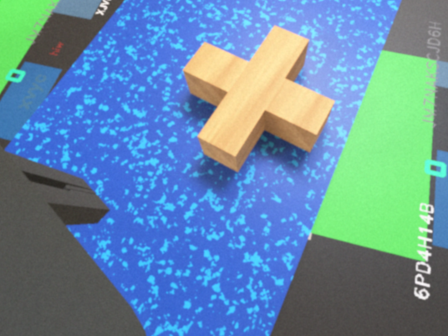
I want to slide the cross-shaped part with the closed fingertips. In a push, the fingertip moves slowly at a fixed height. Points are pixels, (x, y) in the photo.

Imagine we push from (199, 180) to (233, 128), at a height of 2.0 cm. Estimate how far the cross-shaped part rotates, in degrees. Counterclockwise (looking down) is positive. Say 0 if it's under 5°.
0
